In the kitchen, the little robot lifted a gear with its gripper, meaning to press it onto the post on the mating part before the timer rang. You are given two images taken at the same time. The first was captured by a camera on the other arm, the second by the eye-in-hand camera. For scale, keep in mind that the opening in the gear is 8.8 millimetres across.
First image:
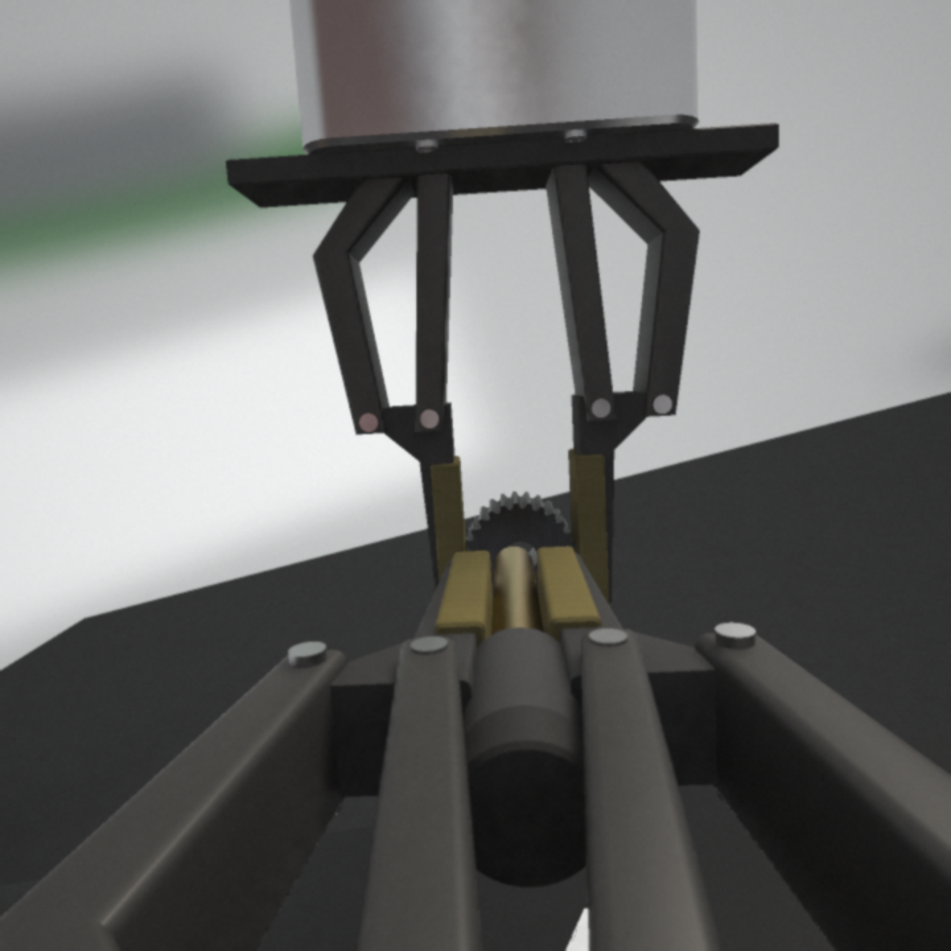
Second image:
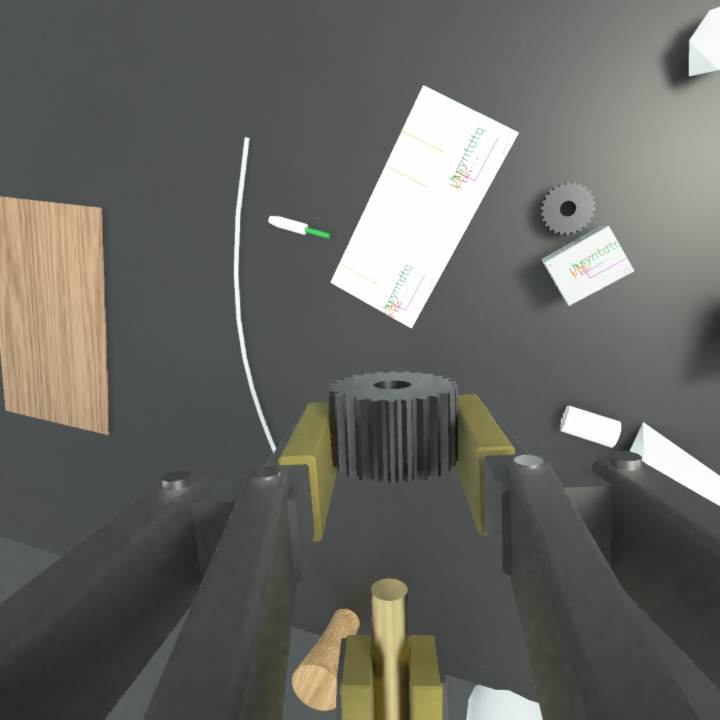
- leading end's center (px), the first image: (520, 558)
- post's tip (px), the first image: (513, 565)
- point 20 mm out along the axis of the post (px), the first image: (512, 543)
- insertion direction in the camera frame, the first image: [-0.04, 0.15, -0.99]
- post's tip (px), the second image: (389, 589)
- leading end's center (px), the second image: (393, 457)
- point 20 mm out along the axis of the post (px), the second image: (387, 510)
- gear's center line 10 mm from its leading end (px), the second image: (393, 417)
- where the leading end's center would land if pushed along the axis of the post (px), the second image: (396, 572)
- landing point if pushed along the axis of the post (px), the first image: (523, 594)

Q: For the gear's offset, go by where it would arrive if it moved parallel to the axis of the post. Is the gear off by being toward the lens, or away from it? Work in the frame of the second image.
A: Away from the lens, 7 mm.

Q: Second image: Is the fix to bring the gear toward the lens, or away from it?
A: Toward the lens, 7 mm.
